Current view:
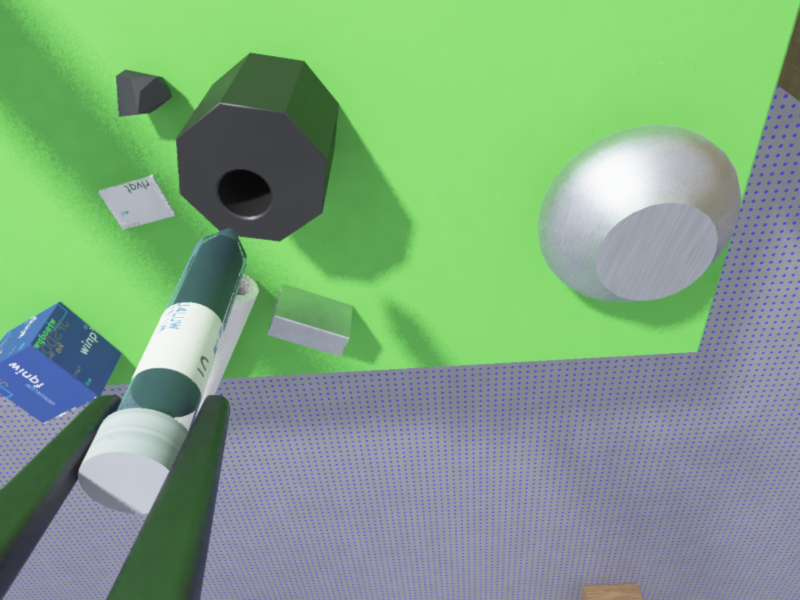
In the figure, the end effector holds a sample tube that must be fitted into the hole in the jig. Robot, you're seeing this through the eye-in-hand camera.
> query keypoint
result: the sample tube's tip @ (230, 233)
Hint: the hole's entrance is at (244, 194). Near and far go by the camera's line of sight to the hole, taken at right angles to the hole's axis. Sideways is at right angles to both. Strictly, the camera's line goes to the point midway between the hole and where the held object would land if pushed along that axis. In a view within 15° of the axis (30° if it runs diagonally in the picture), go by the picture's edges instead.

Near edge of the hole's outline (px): (252, 173)
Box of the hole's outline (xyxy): [217, 170, 271, 217]
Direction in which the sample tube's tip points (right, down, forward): [-0.02, -0.59, 0.81]
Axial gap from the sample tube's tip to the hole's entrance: 31.6 mm
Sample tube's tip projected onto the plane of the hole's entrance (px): (246, 193)
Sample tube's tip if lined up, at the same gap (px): (228, 235)
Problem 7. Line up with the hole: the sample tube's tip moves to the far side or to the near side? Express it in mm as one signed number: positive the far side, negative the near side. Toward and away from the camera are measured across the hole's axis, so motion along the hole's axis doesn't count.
1.3
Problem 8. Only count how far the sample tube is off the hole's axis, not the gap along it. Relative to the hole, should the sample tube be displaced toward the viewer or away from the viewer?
Away from the viewer
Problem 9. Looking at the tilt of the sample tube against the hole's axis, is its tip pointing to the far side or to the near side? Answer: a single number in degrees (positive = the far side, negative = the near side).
2.7
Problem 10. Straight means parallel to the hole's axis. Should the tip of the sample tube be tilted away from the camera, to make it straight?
No
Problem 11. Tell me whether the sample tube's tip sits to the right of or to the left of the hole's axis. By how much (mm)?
Right, 0.4 mm
